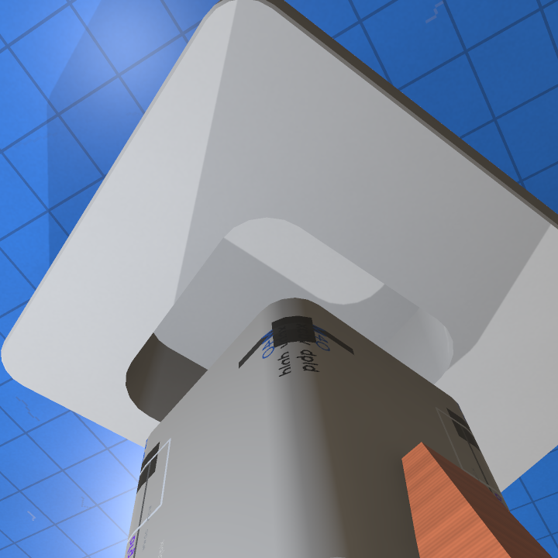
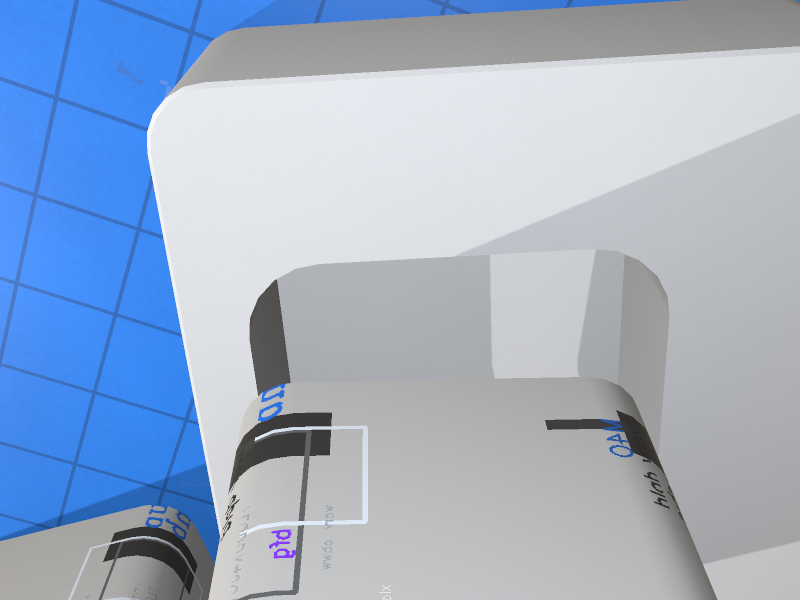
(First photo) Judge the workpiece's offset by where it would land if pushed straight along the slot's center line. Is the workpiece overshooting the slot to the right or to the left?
right
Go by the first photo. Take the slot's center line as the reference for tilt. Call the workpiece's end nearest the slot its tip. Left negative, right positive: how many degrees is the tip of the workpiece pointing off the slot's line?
-3.1°
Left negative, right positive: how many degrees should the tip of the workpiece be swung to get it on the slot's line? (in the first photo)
3.1°
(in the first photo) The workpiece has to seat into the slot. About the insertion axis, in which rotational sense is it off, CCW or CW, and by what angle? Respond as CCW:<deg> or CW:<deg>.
CW:3.5
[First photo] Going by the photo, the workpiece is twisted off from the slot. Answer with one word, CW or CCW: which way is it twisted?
CW
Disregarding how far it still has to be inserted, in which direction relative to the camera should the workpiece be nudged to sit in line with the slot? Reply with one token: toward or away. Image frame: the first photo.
toward
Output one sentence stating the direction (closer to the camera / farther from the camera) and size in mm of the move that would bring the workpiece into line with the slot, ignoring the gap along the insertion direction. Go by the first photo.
Move it 6.9 mm closer to the camera.
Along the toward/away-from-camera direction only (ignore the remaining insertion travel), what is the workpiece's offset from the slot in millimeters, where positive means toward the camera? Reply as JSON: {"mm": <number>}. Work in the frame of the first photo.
{"mm": -6.9}
